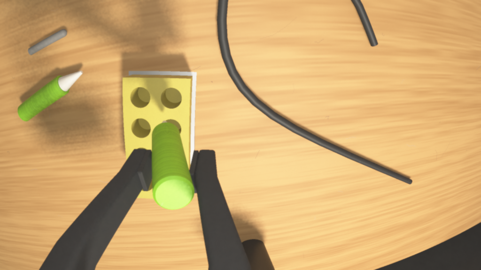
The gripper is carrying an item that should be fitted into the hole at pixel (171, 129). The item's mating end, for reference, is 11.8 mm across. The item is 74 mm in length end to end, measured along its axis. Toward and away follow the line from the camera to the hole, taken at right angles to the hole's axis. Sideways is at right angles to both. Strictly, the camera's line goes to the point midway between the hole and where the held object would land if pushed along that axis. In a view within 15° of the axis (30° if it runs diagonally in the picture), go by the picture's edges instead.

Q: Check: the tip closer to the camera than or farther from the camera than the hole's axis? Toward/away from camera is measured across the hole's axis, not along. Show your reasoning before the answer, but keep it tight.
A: Tip at x=164, y=122, hole at x=171, y=129
Gap along the axis ≈ 7.8 mm
Pushed straight in, it lands at x=166, y=119
Its miss has a component of 6.8 px closer to the camera
Scale that way ≈ 1.47 px/mm
Offset = 6.8 / 1.47 = 4.6 mm
Answer: Closer

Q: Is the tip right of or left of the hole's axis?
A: Left

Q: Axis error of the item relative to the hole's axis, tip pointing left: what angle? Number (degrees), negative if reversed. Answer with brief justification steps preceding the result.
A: Tip at x=164, y=122
50 mm back along its center line: x=169, y=162
If it were straight, that would be at x=147, y=152
The difference has a component of 24.4 px right
At about 2.27 px/mm, that's 24.4 / 2.27 = 10.7 mm
Its rear end leans asin(10.7 / 50) = 12° that way, so its tip points left
Answer: +12

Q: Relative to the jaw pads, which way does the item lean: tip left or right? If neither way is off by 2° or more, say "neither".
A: Left

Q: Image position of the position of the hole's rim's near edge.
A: x=175, y=120

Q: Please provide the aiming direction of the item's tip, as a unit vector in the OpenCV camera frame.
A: [-0.31, -0.40, 0.86]

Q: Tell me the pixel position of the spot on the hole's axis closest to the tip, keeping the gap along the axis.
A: x=169, y=132
